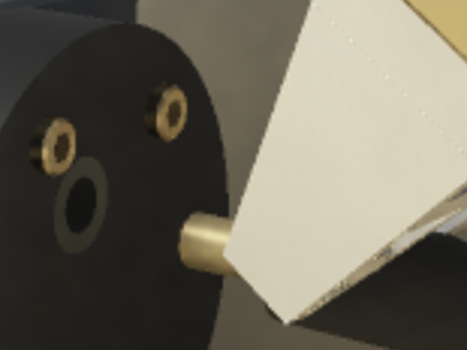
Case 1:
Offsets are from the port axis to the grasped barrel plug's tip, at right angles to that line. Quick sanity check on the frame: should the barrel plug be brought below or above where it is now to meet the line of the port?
Above
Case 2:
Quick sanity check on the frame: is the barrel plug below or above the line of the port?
Below
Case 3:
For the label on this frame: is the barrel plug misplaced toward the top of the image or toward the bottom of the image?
Bottom
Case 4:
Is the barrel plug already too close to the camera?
Yes
